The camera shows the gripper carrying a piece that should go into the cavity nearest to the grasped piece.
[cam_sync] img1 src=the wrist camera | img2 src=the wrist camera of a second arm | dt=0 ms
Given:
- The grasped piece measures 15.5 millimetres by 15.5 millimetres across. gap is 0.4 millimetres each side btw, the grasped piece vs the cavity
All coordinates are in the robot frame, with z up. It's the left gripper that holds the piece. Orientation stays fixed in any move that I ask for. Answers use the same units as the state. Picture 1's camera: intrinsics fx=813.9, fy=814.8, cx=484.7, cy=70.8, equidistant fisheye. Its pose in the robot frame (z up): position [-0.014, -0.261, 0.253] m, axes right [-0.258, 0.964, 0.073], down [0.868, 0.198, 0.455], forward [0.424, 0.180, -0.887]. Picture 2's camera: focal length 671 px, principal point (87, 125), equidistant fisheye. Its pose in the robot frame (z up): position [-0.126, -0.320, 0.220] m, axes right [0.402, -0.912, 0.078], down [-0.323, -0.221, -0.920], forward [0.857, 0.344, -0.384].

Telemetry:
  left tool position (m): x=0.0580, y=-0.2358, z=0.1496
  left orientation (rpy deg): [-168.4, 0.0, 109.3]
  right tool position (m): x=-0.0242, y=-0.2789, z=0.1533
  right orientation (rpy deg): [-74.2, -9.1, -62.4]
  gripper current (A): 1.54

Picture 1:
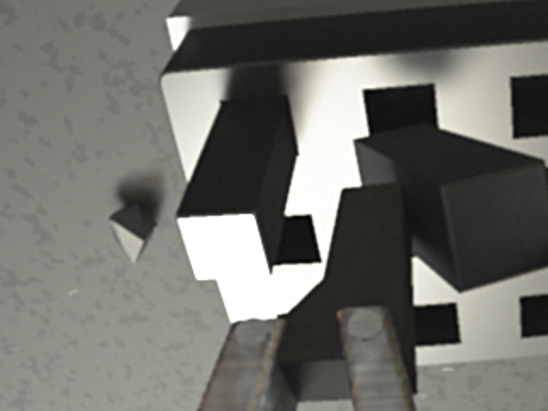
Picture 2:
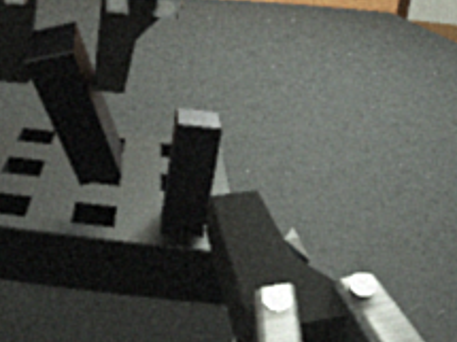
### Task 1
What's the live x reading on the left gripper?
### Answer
0.0580
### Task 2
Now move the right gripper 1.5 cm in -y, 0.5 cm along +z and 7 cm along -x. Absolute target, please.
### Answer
x=-0.0942, y=-0.2939, z=0.1583
